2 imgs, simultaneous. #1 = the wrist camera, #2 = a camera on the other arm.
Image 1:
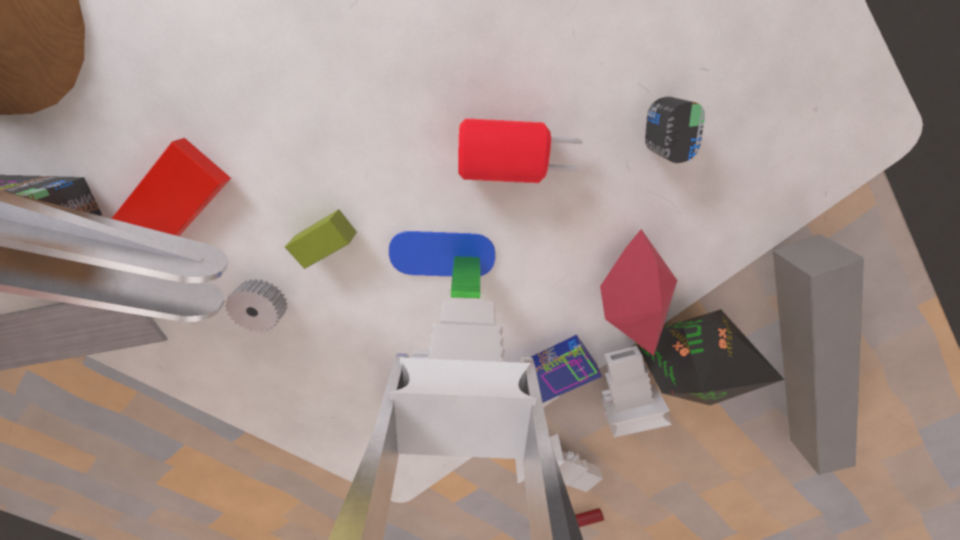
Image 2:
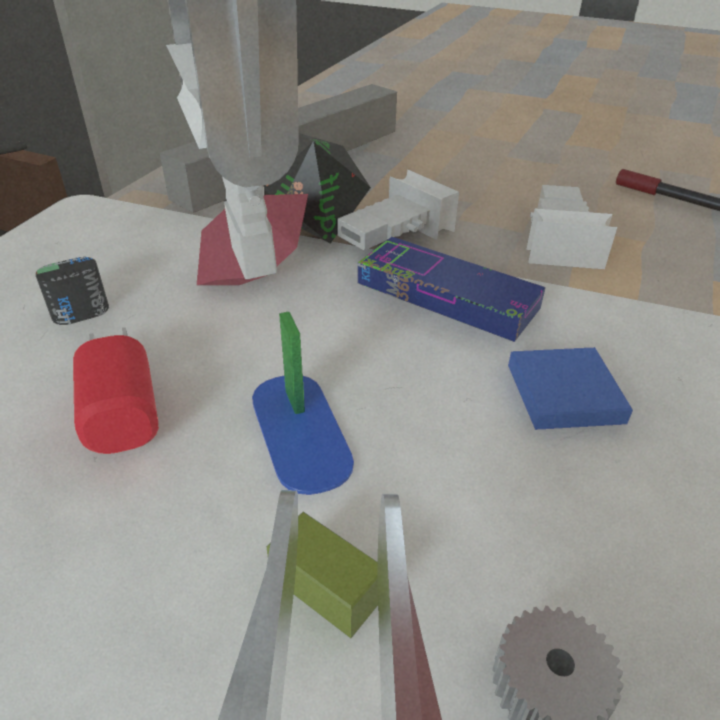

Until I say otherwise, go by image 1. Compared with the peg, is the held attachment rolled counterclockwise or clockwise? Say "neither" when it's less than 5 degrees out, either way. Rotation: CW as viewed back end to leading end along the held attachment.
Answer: neither

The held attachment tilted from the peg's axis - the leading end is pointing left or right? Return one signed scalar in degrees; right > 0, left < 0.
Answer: 1

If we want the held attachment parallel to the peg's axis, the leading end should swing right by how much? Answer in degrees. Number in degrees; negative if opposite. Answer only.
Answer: -1

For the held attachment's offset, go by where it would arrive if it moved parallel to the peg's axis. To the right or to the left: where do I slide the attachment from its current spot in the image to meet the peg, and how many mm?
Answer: To the left, 1.7 mm

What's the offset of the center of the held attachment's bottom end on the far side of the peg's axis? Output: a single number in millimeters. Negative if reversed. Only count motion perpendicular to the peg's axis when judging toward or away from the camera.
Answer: -9.7

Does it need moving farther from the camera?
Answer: Yes.

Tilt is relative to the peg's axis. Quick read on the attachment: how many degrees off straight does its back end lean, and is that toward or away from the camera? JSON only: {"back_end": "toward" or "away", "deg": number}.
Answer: {"back_end": "toward", "deg": 2}

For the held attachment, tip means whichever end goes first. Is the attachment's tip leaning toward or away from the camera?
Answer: It's leaning away from the camera.
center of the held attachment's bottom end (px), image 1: [468, 310]
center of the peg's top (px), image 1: [465, 294]
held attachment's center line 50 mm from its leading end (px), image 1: [463, 398]
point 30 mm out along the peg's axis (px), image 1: [463, 332]
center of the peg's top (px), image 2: [289, 323]
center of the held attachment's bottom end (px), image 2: [254, 259]
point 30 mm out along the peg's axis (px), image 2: [284, 249]
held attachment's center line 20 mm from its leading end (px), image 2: [245, 203]
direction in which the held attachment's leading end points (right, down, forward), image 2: [0.02, 0.75, 0.66]
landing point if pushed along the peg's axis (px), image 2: [261, 326]
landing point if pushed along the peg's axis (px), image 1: [469, 277]
